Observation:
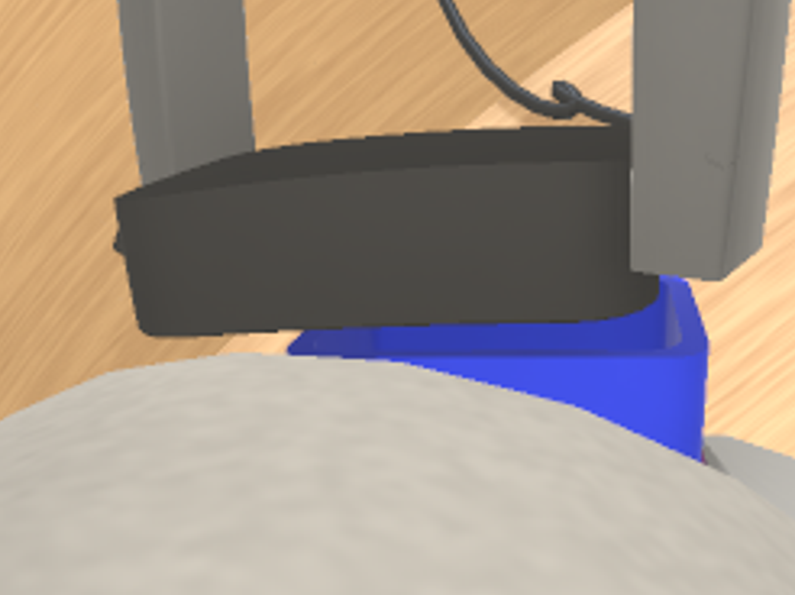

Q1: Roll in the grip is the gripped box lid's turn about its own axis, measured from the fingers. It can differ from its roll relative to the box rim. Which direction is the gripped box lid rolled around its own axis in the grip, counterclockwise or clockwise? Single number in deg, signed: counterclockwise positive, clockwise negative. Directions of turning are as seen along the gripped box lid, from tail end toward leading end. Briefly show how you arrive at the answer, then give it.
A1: Across its leading end, its midline runs from (196, 285) to (652, 265)
Square in the fingers, that would run from (251, 258) to (632, 295)
So it's rolled about 25° counterclockwise
Final answer: 25
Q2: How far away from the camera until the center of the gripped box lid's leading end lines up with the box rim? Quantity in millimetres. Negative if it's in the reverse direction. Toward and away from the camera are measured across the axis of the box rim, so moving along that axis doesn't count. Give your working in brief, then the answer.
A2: Leading end at (407, 270), box rim at (503, 308)
Gap along the axis ≈ 5.8 mm
Pushed straight on, it lands at (412, 325)
Its miss has a component of 10.0 px towards the camera
Scale that way ≈ 2.97 px/mm
Offset = 10.0 / 2.97 = 3.4 mm
Final answer: 3.4
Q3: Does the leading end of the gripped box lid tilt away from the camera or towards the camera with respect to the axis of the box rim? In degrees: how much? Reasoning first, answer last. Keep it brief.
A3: If it were straight, the gripped box lid would be seen about 76° from end-on
It's seen about 76° from end-on
Its tail end leans 76 - 76 = 0°
Final answer: 0 degrees
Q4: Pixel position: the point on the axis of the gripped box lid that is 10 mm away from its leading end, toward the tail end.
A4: (399, 170)
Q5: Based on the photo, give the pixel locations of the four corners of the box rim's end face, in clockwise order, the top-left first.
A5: (272, 360), (358, 277), (686, 274), (715, 358)
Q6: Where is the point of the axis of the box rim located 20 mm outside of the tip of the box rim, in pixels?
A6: (496, 118)
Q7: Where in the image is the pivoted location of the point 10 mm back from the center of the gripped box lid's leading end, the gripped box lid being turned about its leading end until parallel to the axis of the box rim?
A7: (400, 170)
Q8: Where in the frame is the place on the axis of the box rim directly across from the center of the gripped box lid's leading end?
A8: (501, 254)
